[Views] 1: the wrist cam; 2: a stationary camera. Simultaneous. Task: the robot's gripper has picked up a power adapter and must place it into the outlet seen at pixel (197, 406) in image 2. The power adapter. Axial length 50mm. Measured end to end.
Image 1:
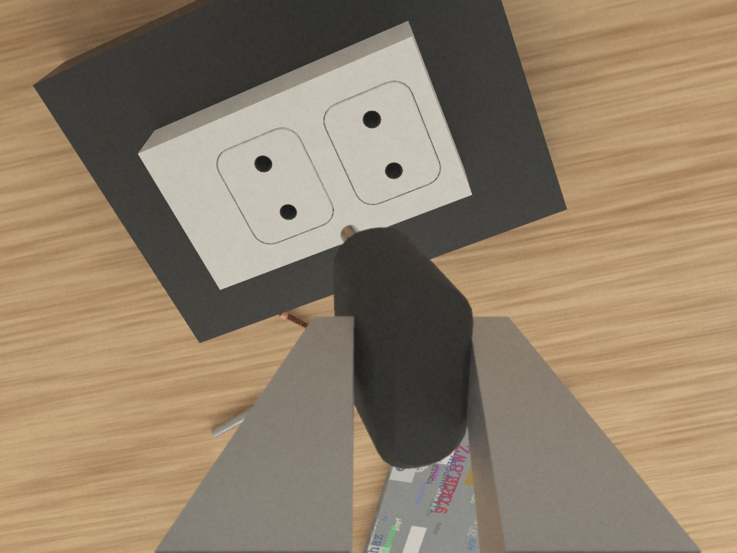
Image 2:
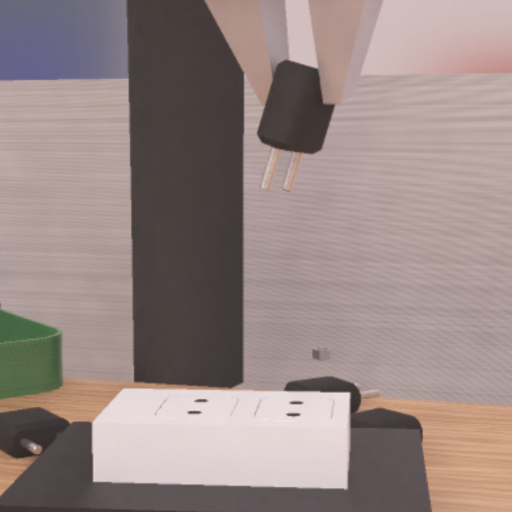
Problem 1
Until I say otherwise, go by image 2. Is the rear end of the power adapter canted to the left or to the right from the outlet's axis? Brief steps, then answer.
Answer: Tip at (275, 189)
50 mm back along its center line: (312, 67)
If it were straight, that would be at (274, 62)
The difference has a component of 36.7 px to the right
At about 2.56 px/mm, that's 36.7 / 2.56 = 14.3 mm
Its rear end leans asin(14.3 / 50) = 17° that way, so its tip points to the left
Answer: right
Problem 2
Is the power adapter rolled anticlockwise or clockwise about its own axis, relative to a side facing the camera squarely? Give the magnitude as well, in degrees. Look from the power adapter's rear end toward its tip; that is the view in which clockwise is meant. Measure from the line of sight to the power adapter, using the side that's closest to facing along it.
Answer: 26° clockwise
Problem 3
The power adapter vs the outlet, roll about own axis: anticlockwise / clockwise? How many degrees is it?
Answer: 23° clockwise
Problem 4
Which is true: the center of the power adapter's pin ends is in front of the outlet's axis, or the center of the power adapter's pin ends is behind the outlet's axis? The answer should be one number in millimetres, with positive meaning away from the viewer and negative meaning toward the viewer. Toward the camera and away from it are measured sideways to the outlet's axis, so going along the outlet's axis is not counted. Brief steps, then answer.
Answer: Image 2: tip at (275, 189), outlet at (197, 406)
Image 1: tip at (350, 272), outlet at (276, 188)
Let g be the gap along the axis, d the offset away from image 2's camera, and s the offset to the right in image 2
s ≈ 31.3 mm
In image 2 it looks 84.1 mm out along the axis: 0.97 g + 0.24 d - 0.01 s = 84.1
In image 1 it looks 14.0 mm out along the axis: 0.41 g - 0.64 d - 0.65 s = 14.0
Solving: g = 86.6 mm, d = 1.8 mm
Answer: 1.8
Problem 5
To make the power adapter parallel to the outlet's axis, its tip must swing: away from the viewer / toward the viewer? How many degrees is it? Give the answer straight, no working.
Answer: 4° toward
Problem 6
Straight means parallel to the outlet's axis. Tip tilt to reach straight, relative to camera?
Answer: 4° toward the camera.
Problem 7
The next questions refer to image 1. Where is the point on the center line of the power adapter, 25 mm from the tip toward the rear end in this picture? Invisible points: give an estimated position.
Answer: (383, 322)
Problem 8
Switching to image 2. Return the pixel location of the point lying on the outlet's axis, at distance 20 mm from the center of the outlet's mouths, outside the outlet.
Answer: (197, 357)
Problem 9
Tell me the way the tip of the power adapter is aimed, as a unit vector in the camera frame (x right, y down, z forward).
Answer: [-0.28, 0.95, 0.14]
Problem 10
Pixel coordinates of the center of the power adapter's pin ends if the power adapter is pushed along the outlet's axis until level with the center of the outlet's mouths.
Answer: (276, 405)
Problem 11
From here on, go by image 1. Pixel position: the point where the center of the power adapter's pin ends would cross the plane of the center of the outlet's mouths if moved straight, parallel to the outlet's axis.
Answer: (354, 140)
